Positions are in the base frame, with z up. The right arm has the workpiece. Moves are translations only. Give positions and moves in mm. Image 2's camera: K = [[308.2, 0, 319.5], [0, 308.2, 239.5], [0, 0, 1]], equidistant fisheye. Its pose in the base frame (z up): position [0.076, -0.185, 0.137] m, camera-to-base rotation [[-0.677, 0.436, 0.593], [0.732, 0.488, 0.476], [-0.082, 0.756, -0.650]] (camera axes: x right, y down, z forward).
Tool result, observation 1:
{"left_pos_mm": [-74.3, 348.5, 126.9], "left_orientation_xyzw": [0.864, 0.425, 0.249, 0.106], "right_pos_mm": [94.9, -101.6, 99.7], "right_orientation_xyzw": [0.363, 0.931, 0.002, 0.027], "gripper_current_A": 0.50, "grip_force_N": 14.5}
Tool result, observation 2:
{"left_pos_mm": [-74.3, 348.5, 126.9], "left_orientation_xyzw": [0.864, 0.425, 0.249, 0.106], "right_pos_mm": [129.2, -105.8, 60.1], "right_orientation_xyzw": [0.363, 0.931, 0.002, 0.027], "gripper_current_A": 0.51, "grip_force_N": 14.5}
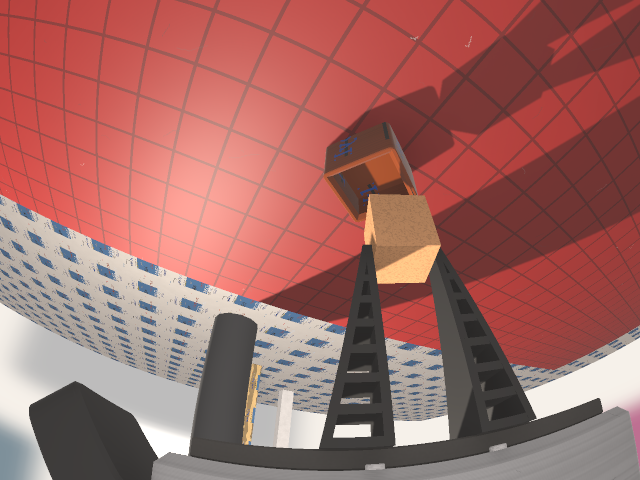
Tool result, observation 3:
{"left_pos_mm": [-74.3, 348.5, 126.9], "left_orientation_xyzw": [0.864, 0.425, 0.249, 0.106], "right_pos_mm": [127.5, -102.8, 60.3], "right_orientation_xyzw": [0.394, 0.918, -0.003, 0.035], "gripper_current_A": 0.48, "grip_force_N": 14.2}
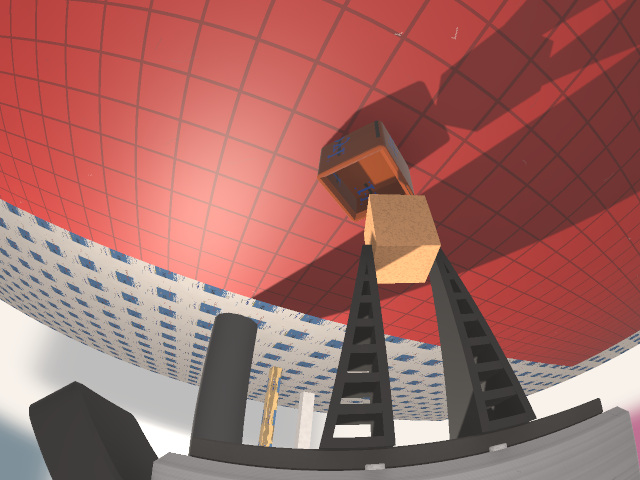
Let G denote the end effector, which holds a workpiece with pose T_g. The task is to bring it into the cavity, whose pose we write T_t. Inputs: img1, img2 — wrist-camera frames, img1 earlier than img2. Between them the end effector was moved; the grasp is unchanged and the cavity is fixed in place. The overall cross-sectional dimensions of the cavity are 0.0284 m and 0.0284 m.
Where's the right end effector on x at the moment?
127.5
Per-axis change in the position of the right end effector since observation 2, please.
[-1.7, 3.0, 0.2]
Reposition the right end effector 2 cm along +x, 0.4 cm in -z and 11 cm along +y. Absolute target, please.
[147.5, 7.2, 56.3]
